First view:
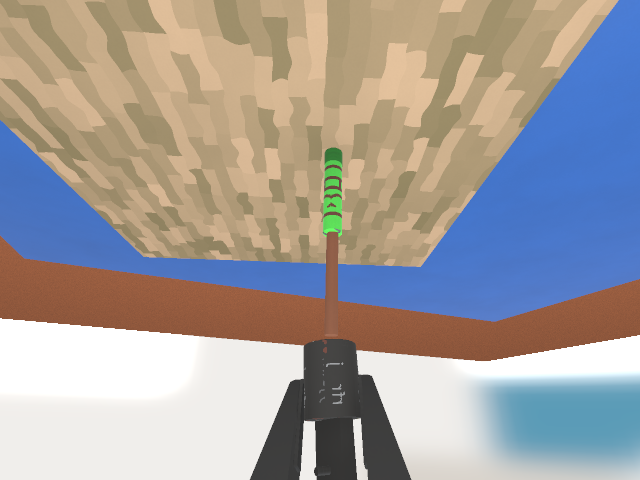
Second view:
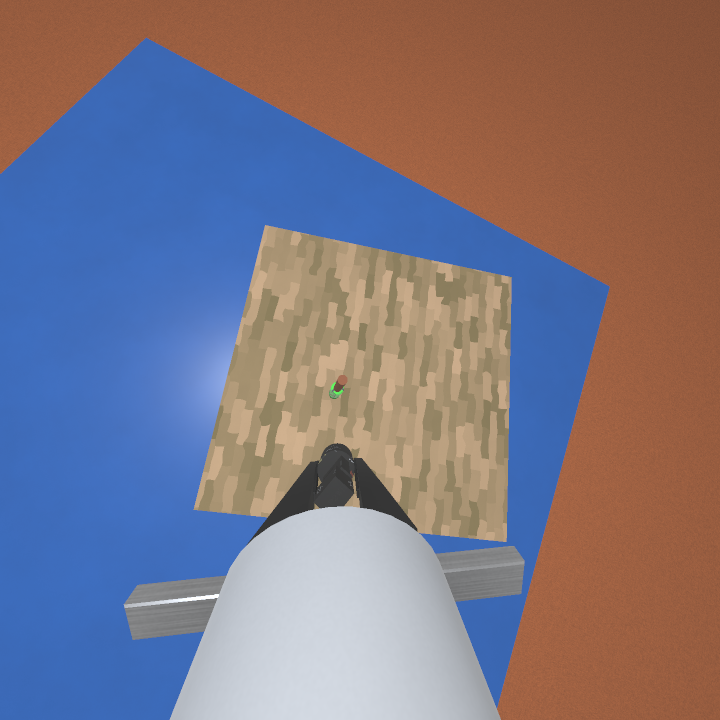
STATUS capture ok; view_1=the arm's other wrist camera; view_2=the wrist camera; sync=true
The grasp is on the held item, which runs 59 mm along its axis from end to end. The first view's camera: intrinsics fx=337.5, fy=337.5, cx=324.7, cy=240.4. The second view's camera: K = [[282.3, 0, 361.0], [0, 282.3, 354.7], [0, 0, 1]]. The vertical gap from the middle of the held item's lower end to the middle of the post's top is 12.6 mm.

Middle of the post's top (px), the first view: [331, 335]
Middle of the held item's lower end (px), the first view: [329, 345]
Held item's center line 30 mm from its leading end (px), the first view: [334, 455]
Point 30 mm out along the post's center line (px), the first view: [330, 408]
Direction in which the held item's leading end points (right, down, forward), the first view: [-0.04, -0.85, 0.52]
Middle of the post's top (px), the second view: [342, 379]
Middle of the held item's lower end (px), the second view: [336, 459]
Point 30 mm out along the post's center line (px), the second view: [347, 372]
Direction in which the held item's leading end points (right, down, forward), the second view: [-0.07, 0.15, 0.99]
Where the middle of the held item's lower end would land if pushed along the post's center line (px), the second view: [335, 456]
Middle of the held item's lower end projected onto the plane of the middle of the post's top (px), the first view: [330, 307]
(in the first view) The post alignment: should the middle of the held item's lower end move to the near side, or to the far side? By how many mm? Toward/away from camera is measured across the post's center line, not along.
Far side, 44.3 mm
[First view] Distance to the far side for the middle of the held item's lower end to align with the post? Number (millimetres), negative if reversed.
44.3
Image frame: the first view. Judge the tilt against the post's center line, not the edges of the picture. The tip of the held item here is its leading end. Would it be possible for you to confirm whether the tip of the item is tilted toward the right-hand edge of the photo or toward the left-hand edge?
It is tilted toward the left-hand edge.
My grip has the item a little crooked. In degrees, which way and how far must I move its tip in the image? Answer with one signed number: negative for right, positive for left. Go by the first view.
-4°
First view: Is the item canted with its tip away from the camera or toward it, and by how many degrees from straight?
Tip away from the camera, 4°
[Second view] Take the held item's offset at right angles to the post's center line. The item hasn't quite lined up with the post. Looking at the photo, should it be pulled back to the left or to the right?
It should be pulled back to the right.
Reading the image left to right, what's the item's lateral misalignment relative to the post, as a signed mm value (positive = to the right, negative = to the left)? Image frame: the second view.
-3.4 mm
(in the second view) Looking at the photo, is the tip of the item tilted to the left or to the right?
To the right.
